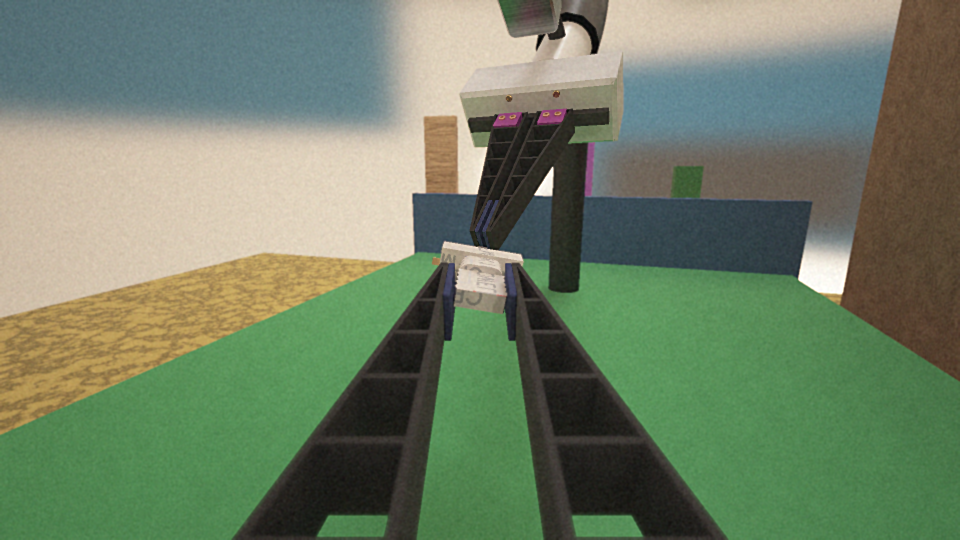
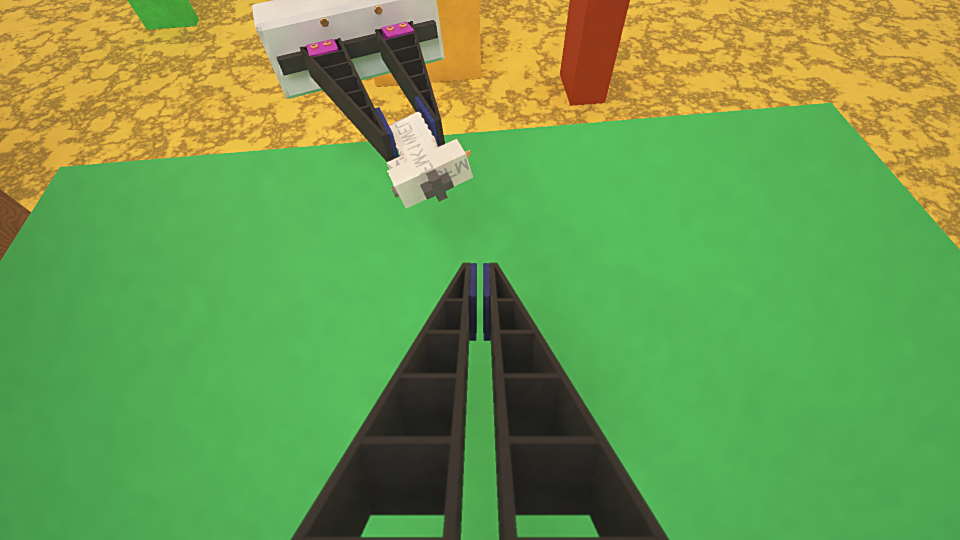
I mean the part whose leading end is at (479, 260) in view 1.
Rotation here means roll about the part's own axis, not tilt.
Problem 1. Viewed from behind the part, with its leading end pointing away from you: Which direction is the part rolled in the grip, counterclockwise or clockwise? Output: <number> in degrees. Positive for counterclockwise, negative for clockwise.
-10.0
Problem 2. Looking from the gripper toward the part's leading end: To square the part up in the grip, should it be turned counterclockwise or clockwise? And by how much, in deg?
10.0° counterclockwise
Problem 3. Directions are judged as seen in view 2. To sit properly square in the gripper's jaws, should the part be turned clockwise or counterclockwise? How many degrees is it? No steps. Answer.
10.0° clockwise
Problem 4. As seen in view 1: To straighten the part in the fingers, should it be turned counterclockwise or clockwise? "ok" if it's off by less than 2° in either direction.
Counterclockwise
